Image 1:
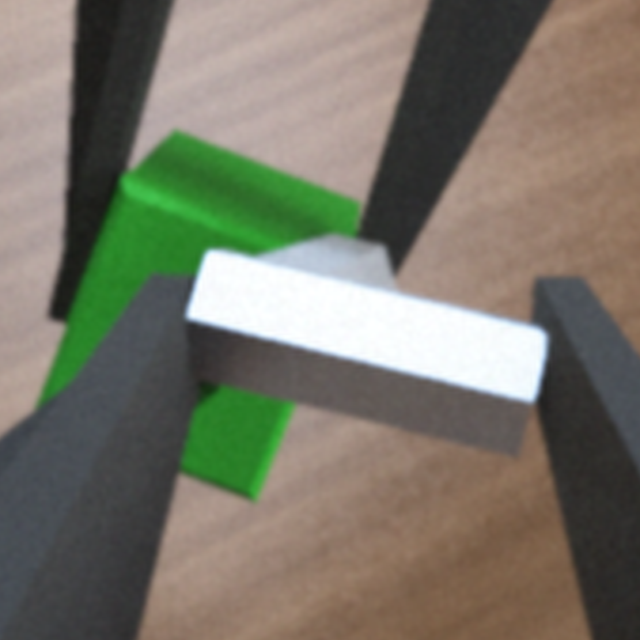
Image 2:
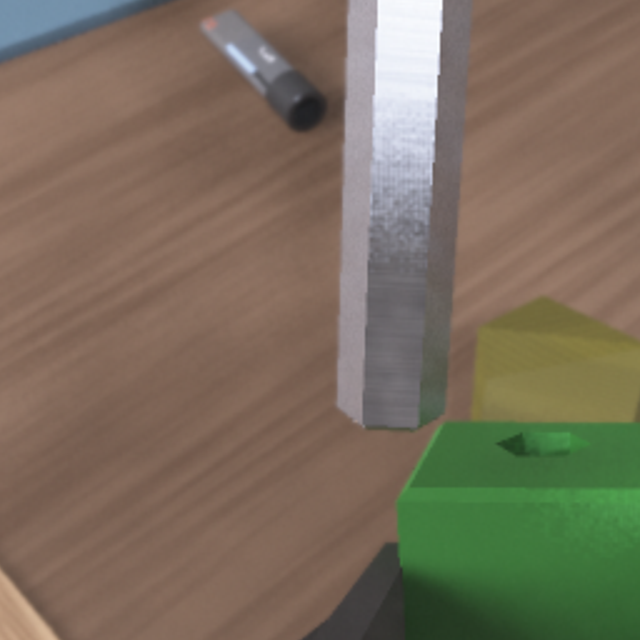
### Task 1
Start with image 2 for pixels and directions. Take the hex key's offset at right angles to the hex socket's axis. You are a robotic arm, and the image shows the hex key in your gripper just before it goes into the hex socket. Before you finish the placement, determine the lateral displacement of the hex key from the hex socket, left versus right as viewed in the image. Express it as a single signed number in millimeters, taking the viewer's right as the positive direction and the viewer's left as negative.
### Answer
-15 mm
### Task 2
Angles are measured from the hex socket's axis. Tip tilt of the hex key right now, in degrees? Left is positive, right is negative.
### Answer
+6°
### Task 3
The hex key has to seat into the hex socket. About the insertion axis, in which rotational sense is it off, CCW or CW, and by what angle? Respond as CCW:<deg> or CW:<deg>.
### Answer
CCW:9
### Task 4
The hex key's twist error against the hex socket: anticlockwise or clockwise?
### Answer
The twist error is anticlockwise.
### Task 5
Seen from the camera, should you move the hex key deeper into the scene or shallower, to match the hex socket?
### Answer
Deeper
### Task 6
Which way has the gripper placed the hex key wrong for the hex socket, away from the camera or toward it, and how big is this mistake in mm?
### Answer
Toward the camera, 14 mm.
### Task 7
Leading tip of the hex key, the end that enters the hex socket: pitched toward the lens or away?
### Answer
Away
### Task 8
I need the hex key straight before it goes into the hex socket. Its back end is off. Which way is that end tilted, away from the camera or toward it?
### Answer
Toward the camera.
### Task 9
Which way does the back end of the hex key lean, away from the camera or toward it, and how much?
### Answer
Toward the camera, 6 degrees.
